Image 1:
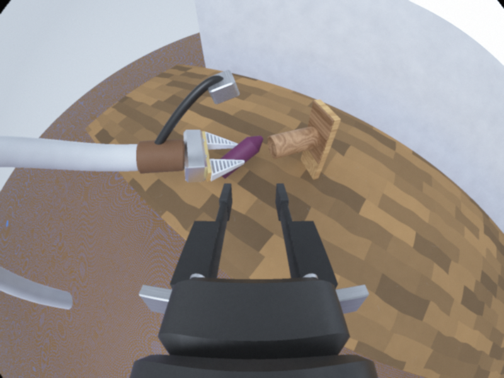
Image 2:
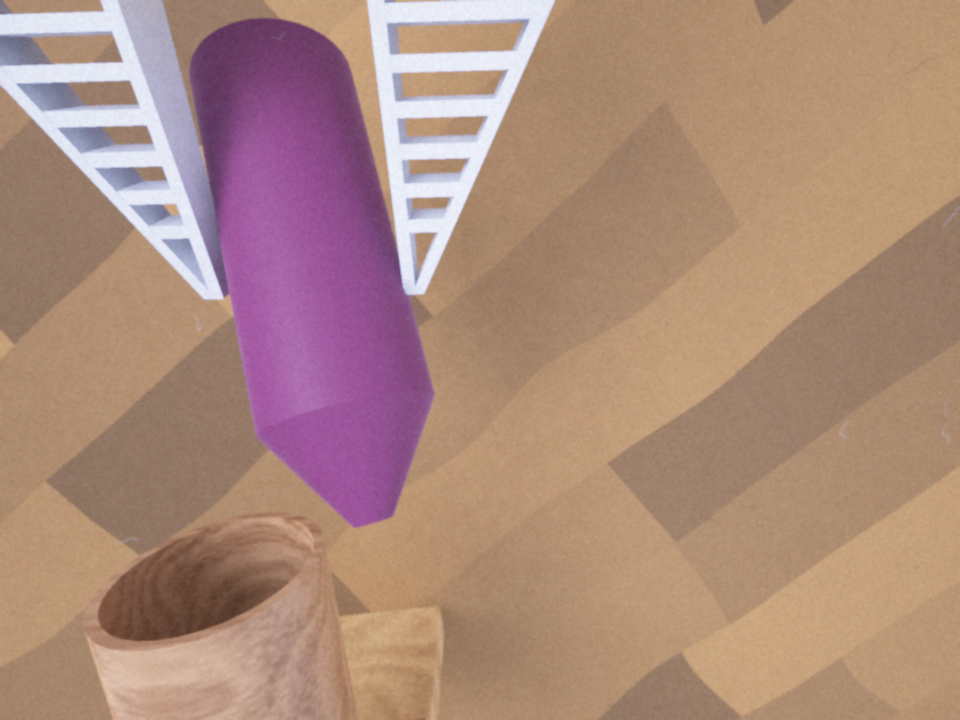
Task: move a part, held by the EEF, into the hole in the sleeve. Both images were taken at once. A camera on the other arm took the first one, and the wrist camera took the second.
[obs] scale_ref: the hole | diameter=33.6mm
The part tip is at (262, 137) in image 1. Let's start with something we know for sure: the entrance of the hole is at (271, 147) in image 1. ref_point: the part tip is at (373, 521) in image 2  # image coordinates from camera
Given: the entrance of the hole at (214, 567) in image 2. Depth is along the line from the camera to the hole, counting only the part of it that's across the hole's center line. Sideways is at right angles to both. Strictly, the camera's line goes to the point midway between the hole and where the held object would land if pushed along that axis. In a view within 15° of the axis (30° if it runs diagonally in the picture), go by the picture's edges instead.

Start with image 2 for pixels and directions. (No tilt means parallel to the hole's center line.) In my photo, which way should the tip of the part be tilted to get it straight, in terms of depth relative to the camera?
Away from the camera
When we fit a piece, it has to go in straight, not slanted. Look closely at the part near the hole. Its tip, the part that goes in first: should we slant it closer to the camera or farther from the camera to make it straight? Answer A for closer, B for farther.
B
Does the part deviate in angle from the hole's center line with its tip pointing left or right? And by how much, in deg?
1 deg left
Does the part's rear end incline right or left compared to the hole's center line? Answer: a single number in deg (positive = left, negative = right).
-1
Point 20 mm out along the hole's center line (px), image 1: (259, 150)
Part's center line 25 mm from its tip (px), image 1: (250, 146)
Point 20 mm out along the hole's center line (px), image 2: (188, 462)
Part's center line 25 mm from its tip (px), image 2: (343, 385)
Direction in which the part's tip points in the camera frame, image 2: [0.26, 0.95, -0.19]
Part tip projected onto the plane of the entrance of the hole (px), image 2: (378, 547)
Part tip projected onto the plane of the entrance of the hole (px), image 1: (265, 136)
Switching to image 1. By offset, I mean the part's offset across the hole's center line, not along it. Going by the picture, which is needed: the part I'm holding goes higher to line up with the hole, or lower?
lower
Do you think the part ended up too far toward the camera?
No
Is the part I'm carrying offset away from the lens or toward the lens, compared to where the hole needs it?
It's offset away from the lens.
